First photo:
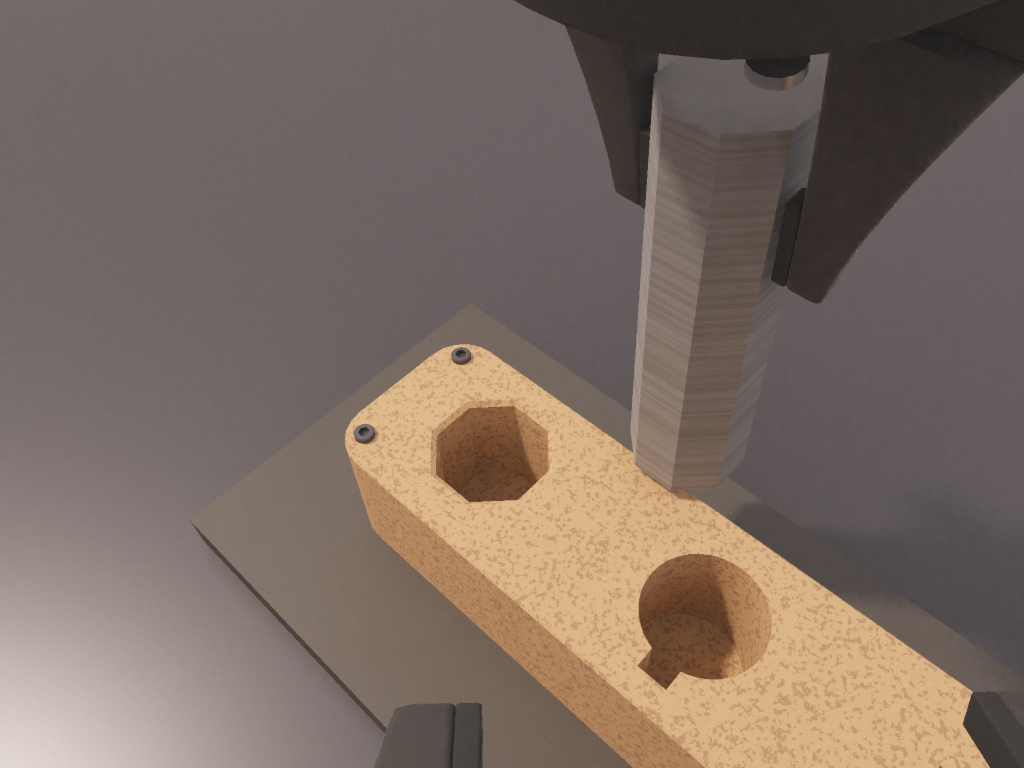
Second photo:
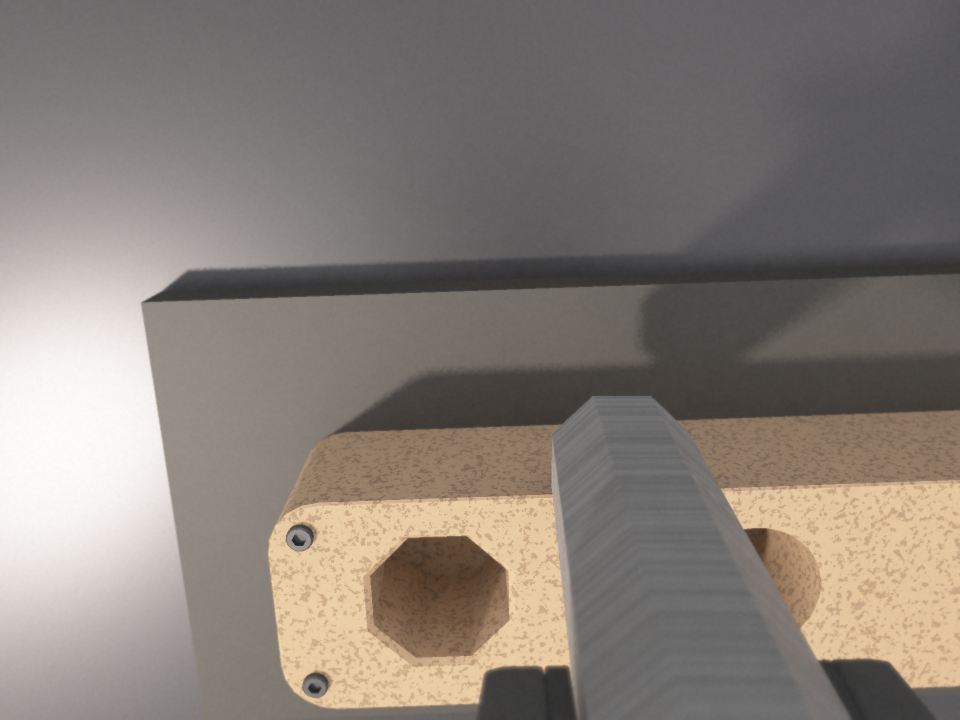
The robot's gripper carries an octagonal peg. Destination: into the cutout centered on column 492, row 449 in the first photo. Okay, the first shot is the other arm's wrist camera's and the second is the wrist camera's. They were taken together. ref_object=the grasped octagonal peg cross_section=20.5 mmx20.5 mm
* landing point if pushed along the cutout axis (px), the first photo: [684, 451]
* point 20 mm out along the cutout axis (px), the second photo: [435, 683]
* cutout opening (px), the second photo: [440, 601]
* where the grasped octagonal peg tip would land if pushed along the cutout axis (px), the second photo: [617, 453]
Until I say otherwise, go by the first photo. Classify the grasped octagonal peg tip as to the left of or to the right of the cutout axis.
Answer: right
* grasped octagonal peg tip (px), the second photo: [619, 460]
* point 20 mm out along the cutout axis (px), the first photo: [486, 386]
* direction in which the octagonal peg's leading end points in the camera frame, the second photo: [0.04, -0.28, 0.96]
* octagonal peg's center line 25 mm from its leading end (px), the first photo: [698, 358]
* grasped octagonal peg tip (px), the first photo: [685, 444]
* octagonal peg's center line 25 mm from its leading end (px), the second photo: [645, 542]
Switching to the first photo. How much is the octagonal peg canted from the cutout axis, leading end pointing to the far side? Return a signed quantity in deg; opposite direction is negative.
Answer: -1.9
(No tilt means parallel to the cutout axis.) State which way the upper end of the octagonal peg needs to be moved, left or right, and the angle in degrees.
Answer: Right, 2.3 degrees
